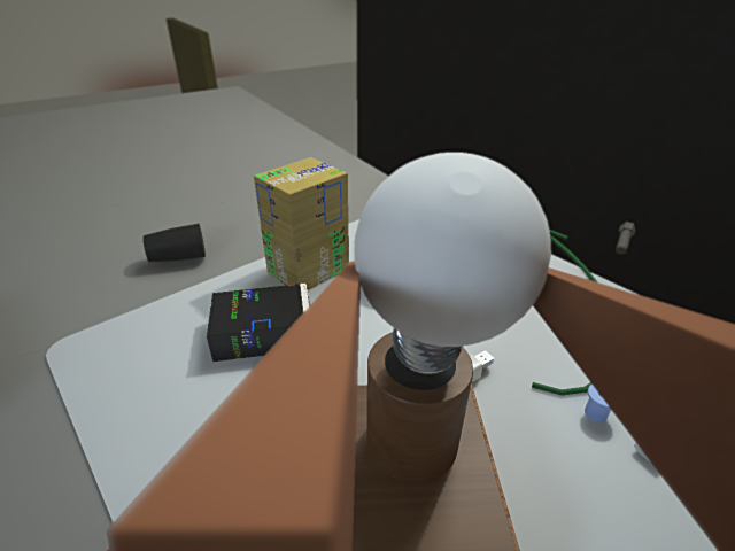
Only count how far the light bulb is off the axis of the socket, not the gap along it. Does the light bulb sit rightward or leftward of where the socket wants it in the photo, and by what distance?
Rightward, 1.6 mm
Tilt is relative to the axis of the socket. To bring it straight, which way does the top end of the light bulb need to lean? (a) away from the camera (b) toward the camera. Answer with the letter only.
a
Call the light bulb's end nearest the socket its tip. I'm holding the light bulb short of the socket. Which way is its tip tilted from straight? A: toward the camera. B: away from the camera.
B
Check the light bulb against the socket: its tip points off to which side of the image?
Left
